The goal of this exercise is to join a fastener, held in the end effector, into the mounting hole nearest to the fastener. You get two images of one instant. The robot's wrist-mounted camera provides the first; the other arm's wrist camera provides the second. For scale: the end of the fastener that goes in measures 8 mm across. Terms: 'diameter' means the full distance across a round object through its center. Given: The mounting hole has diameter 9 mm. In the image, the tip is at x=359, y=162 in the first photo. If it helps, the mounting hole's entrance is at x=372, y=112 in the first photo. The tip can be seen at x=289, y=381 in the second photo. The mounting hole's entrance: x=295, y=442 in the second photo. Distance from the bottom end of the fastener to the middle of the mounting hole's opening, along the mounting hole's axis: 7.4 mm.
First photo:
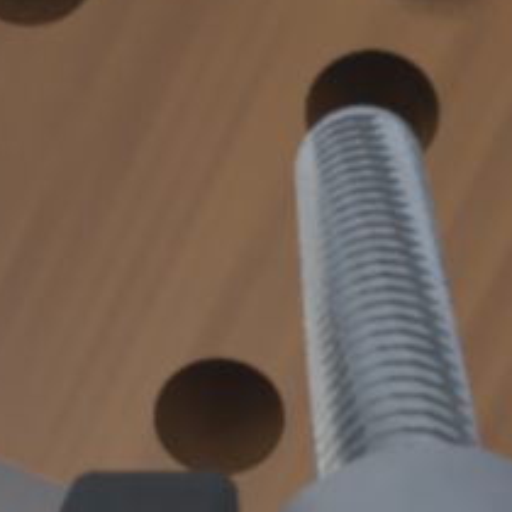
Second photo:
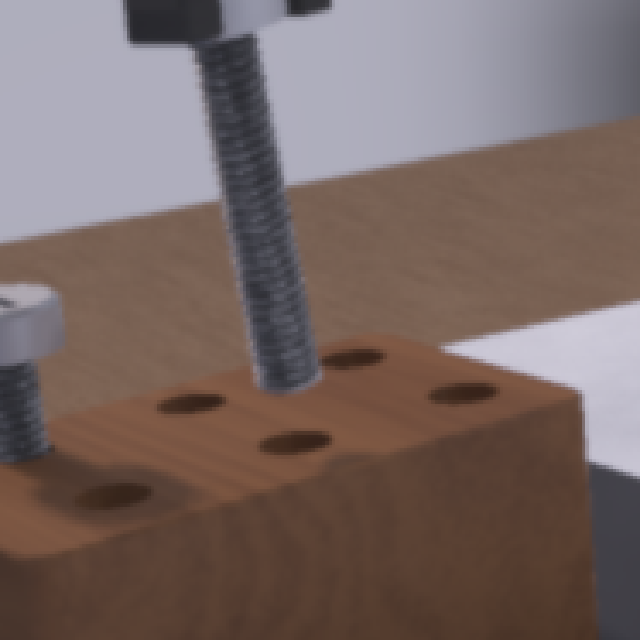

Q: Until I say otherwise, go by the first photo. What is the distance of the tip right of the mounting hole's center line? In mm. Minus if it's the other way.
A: -0.3
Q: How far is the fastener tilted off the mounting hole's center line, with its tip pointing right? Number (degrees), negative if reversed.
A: -7
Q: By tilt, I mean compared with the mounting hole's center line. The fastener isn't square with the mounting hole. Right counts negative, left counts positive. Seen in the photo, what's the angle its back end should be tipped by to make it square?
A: 7°
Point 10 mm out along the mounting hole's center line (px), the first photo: x=361, y=179
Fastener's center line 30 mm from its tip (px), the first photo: x=395, y=434
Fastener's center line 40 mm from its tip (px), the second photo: x=224, y=47
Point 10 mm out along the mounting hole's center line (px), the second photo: x=286, y=361
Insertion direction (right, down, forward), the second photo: [0.10, 0.93, 0.36]
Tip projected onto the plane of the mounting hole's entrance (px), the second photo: x=296, y=441
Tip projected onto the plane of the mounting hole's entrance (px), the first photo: x=367, y=113
